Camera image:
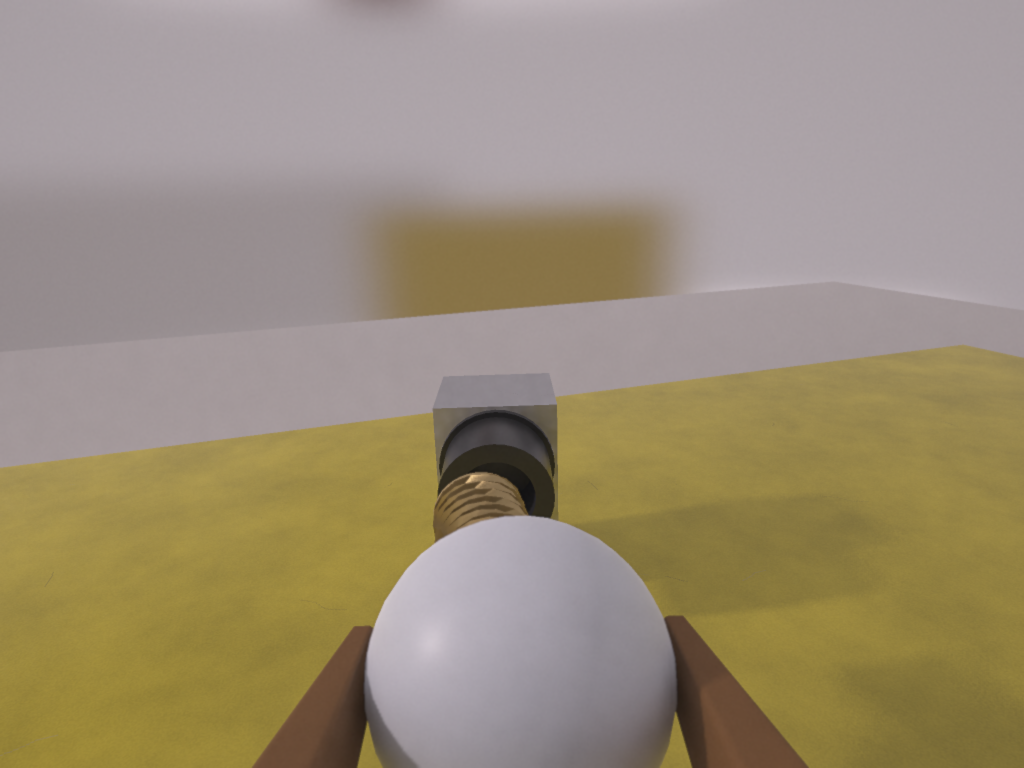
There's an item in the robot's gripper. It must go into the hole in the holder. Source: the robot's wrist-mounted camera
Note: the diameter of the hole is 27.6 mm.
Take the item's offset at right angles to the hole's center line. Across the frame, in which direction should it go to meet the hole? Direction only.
right

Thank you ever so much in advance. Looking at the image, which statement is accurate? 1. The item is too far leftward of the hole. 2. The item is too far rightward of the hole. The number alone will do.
1

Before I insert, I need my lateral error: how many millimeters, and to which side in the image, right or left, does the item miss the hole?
5.6 mm, left

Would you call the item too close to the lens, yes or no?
Yes

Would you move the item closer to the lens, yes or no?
No

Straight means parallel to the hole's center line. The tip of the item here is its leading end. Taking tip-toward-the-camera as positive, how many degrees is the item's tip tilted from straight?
2.4 degrees

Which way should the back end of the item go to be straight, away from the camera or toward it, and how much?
Toward the camera, 2.4 degrees.

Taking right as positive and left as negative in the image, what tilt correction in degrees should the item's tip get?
10.4°
